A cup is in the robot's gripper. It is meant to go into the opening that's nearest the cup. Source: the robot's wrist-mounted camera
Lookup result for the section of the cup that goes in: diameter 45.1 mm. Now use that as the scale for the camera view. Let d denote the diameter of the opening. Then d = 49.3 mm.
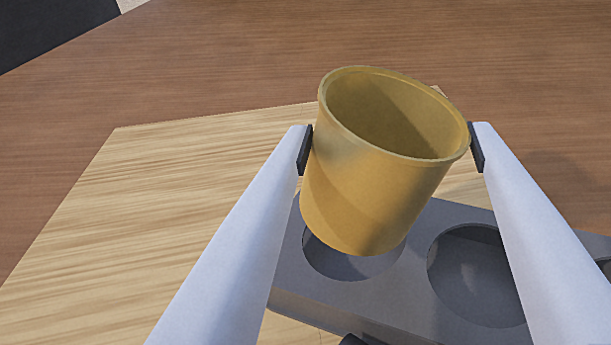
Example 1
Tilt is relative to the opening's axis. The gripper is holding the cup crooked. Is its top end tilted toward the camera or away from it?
toward
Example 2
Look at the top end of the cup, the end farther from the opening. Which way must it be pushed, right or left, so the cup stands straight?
Left
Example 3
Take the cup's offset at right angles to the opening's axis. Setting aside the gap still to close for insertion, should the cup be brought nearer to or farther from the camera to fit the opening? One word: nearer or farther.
farther
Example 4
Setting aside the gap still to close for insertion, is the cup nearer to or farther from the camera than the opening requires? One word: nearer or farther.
nearer
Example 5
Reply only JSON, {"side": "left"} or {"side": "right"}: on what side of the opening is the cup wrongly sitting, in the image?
{"side": "right"}
